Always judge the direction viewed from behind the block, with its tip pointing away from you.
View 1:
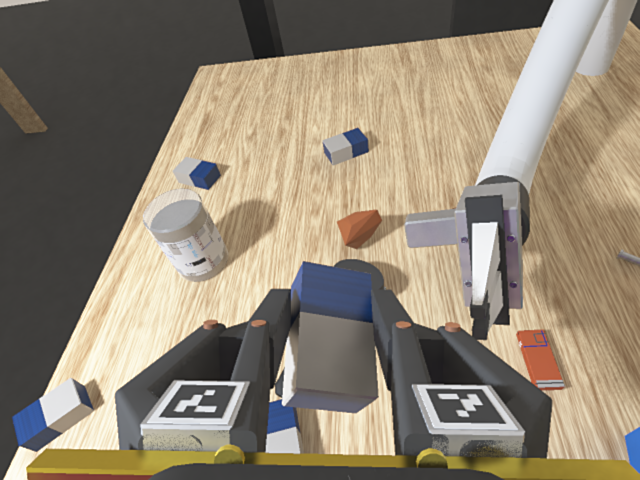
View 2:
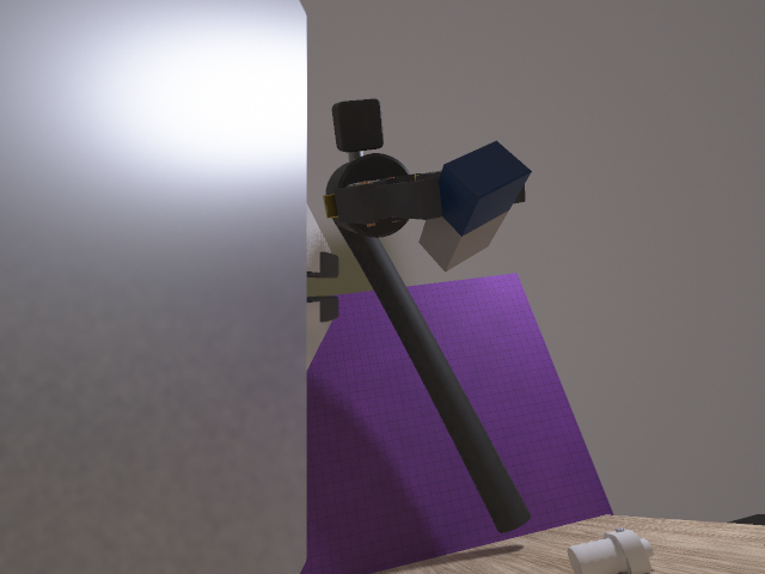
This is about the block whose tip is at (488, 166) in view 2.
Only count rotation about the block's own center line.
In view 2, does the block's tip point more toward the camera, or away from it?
Toward
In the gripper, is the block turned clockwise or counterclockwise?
Clockwise
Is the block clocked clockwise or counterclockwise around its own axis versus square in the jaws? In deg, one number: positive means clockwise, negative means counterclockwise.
+18
